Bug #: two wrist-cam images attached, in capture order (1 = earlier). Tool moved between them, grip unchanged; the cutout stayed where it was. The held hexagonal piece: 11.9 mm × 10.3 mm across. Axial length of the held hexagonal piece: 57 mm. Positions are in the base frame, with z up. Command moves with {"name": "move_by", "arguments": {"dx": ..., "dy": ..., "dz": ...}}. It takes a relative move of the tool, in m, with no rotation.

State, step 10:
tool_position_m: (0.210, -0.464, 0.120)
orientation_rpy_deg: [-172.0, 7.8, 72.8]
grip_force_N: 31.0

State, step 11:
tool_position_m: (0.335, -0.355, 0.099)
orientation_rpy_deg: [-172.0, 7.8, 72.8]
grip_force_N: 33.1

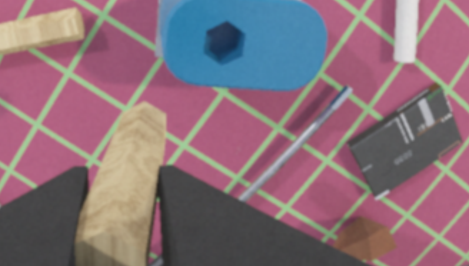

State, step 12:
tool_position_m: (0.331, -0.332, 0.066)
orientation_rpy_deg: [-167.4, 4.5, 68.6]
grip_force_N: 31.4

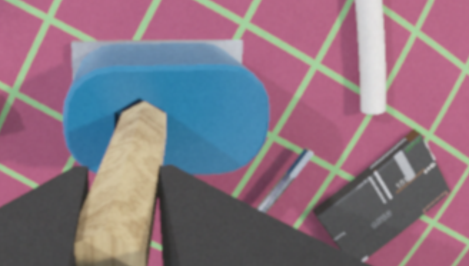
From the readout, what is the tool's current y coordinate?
-0.332
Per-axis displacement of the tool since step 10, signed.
(0.121, 0.132, -0.054)
